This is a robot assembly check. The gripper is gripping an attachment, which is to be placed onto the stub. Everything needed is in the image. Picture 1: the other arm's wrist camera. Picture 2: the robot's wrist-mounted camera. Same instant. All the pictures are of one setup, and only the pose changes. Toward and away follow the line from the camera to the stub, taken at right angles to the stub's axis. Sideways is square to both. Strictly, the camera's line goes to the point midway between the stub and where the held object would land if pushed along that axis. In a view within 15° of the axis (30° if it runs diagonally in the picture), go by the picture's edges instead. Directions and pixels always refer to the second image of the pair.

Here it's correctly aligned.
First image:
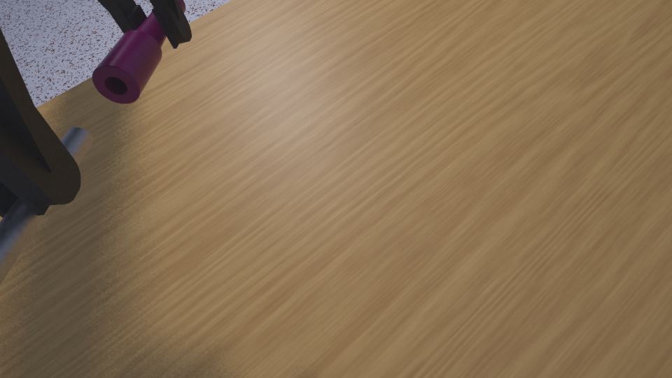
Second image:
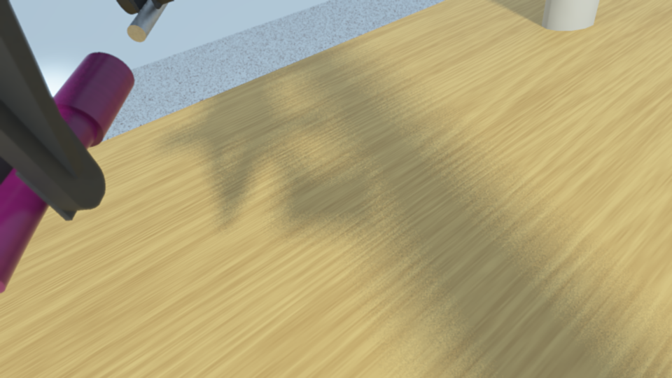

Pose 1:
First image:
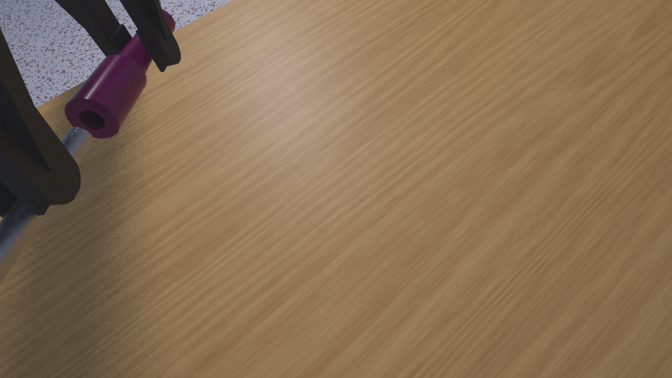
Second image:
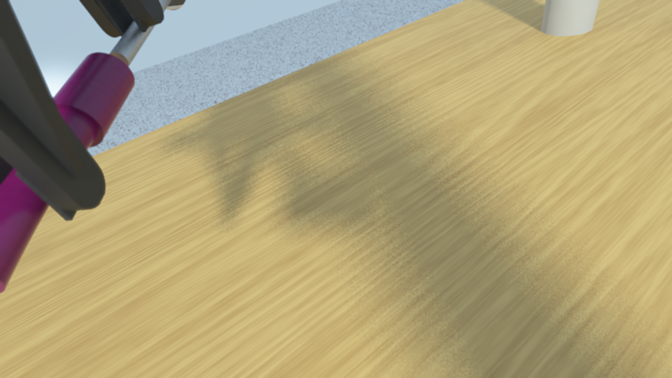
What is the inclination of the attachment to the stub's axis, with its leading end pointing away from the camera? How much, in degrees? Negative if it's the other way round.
-0.2
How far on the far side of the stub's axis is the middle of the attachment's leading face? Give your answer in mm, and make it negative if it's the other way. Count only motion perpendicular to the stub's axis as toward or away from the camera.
0.0
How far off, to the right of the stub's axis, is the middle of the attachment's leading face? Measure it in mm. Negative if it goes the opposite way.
0.0
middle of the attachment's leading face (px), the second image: (109, 73)
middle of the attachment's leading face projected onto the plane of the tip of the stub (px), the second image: (118, 61)
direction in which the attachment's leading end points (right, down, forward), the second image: [-0.05, -0.75, 0.66]
